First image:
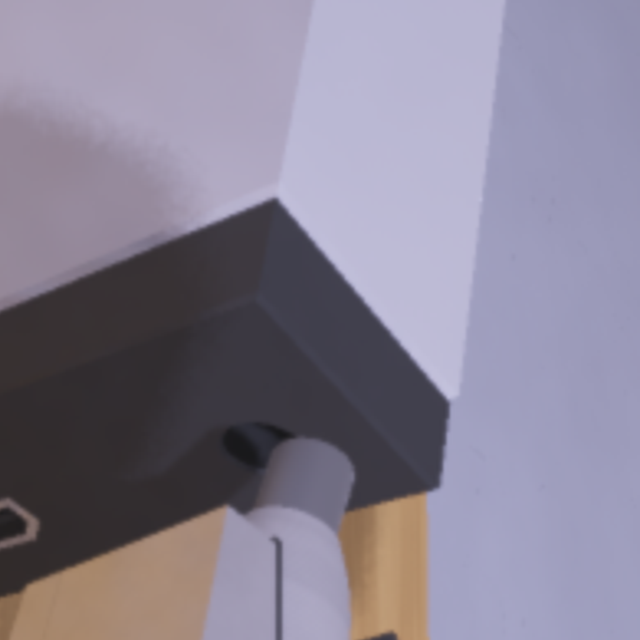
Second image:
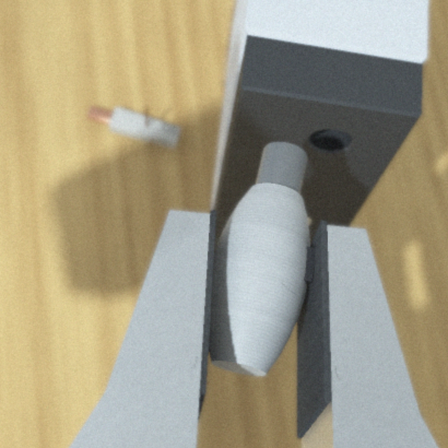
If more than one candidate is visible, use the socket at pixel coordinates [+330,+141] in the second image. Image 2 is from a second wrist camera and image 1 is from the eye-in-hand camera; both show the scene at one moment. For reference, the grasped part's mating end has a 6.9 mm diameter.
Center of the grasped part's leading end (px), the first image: [313, 465]
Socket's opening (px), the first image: [261, 449]
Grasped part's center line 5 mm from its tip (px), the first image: [297, 515]
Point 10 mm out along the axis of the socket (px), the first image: [245, 541]
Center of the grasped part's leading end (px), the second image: [285, 152]
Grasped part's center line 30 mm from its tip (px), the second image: [245, 339]
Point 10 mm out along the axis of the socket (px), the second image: [327, 191]
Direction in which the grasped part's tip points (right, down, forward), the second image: [0.21, -0.94, 0.27]
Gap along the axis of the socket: 12 mm
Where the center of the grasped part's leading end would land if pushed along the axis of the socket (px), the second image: [291, 87]
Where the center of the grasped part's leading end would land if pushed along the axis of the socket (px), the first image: [332, 346]
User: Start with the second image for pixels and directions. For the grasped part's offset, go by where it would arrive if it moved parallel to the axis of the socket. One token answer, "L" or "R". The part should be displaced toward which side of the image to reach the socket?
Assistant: R
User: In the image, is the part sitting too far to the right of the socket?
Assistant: No
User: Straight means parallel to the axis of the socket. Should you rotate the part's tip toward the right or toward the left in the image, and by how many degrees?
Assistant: Toward the left, 7°
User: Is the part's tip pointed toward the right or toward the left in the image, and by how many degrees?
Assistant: Toward the right, 7°
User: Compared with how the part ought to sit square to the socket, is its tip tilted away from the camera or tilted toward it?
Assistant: Toward it
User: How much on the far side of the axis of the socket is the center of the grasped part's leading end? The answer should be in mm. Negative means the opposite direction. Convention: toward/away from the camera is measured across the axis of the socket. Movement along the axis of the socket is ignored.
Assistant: -15
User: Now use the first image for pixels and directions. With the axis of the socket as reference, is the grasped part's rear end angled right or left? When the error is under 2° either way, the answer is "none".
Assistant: Left
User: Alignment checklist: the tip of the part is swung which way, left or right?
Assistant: right
